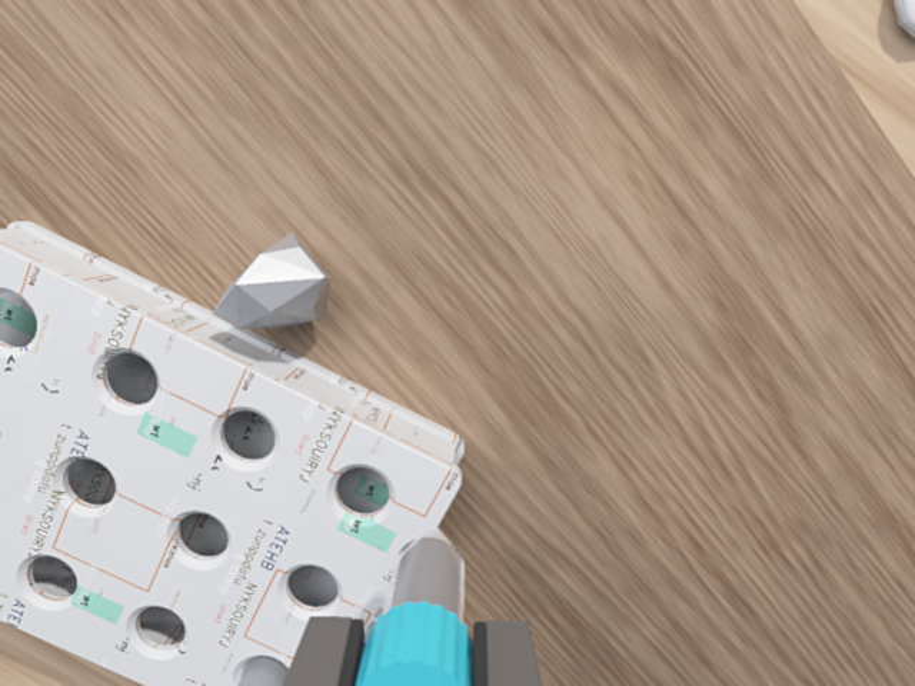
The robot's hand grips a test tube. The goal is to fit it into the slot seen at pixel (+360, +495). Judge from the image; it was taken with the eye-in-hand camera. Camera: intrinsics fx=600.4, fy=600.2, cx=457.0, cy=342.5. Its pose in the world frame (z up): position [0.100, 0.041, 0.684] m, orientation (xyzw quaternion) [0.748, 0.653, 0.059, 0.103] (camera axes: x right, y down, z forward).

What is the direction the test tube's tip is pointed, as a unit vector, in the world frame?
[-0.01, -0.02, -1.00]
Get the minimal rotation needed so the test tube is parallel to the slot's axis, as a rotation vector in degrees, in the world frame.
[1, -1, 0]
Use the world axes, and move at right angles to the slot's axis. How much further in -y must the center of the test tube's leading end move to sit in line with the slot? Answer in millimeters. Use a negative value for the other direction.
+22.9
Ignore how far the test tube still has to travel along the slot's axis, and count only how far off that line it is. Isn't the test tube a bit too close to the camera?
Yes
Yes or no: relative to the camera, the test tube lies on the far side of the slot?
No
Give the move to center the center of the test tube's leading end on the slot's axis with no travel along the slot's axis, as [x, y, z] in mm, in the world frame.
[1.1, -22.9, 0.0]
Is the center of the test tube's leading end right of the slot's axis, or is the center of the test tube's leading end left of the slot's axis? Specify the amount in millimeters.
20.4 mm right
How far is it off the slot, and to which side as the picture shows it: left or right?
20.4 mm to the right
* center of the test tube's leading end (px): (433, 533)
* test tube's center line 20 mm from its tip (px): (426, 588)
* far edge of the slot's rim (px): (354, 519)
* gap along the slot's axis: 25.8 mm
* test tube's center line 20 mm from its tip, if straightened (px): (424, 587)
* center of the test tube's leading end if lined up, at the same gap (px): (338, 547)
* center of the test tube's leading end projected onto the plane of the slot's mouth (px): (441, 483)
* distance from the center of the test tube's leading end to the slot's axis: 22.9 mm
